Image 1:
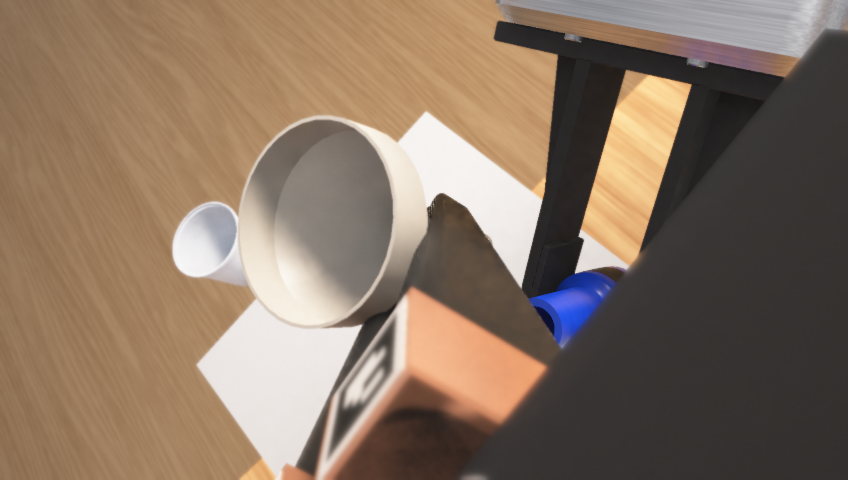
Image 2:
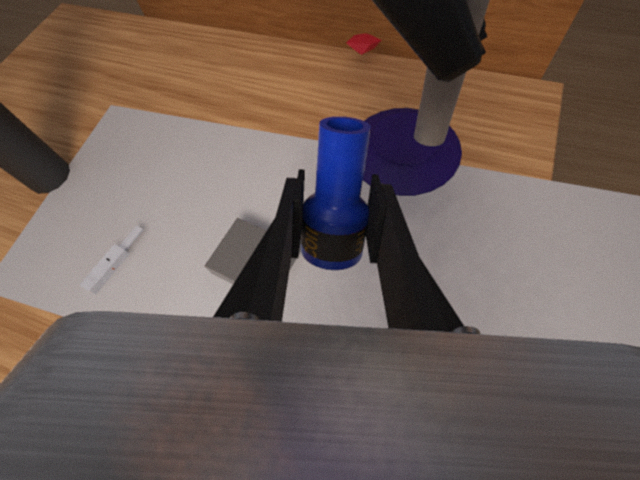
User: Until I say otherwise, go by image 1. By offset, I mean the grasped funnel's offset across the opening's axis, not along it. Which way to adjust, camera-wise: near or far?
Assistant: Near.

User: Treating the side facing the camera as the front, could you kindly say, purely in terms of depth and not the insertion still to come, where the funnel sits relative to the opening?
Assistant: Behind it

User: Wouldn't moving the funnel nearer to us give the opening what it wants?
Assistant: Yes

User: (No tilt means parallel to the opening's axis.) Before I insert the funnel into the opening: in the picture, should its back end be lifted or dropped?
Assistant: Dropped

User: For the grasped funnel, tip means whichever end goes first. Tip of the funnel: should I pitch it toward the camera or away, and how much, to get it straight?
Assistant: Toward, 8°

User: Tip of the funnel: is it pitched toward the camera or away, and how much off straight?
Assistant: Away, 8°

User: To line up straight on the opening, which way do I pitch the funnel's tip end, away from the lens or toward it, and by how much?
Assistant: Toward the lens, 8°

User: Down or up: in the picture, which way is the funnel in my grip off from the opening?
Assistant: up

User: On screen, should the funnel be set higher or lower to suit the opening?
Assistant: lower

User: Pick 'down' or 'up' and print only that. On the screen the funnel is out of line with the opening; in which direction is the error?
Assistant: up
